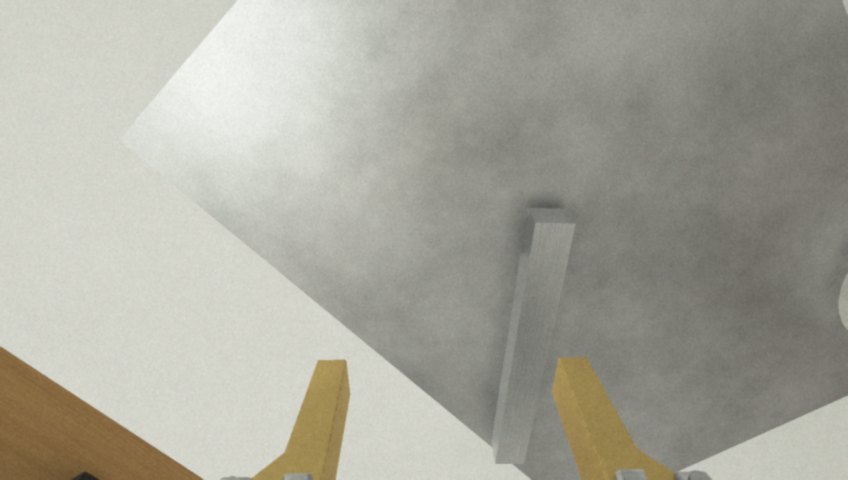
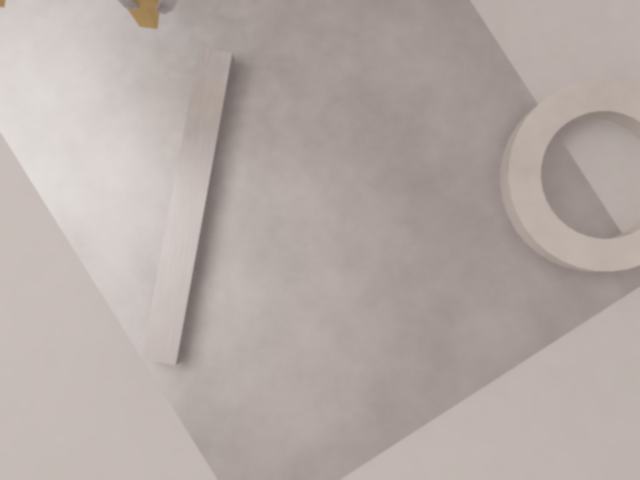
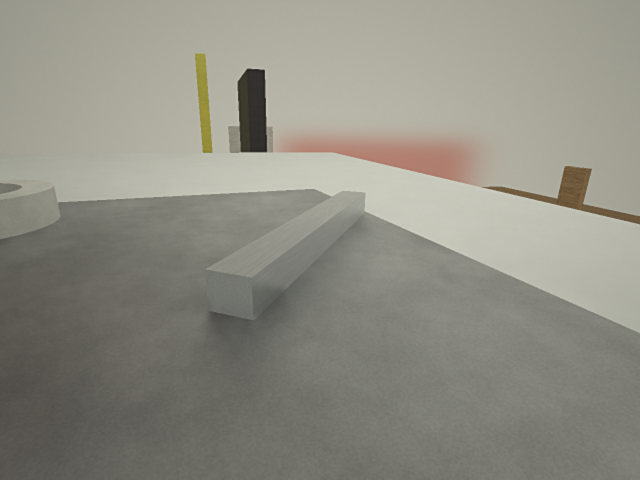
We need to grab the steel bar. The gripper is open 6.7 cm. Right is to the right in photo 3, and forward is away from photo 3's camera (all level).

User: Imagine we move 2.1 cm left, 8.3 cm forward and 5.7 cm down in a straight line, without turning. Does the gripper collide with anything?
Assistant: No
